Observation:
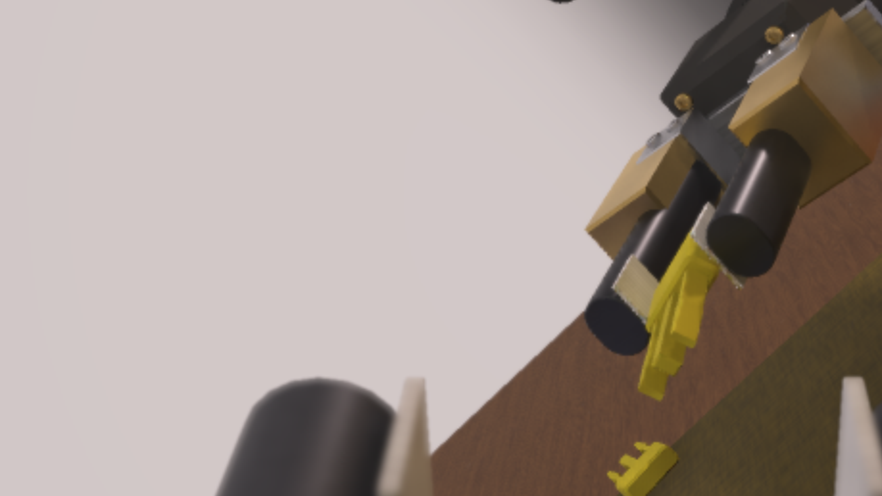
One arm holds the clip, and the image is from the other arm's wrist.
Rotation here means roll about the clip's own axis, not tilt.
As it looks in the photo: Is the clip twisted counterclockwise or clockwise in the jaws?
Counterclockwise
